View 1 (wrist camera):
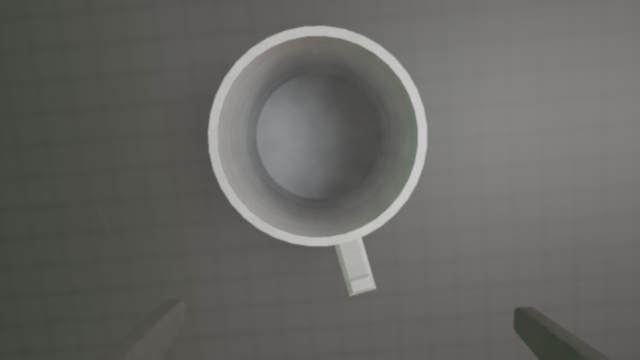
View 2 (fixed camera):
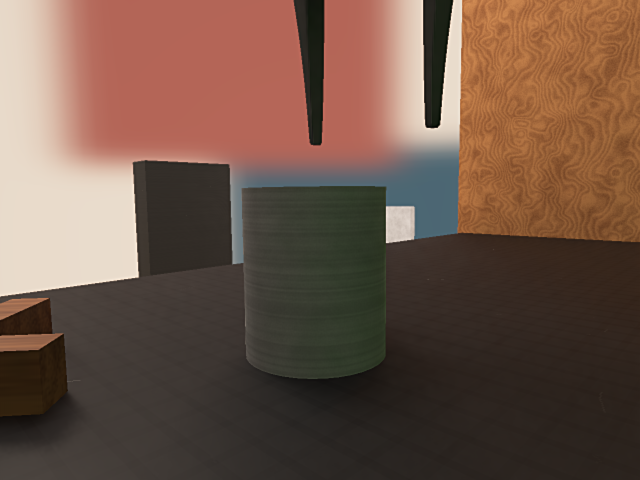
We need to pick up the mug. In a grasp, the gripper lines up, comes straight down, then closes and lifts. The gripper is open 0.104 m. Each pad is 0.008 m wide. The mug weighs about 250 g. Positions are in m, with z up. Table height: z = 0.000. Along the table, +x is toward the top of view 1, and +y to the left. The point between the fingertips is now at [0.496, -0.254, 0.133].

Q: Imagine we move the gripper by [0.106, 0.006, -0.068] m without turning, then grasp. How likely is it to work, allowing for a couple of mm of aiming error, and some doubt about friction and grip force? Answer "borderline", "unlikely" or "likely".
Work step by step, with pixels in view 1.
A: Open fingertips: [213, 22] and [442, 27]
Their height above the table: 0.064 m
Way in: clear.
Between the pads: nothing. They close 0.005 m to the side of it.
Answer: unlikely

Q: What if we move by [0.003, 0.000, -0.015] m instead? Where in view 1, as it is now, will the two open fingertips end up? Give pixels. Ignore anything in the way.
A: [198, 282] and [493, 288]

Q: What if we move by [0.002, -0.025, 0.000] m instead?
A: [262, 305] and [592, 312]
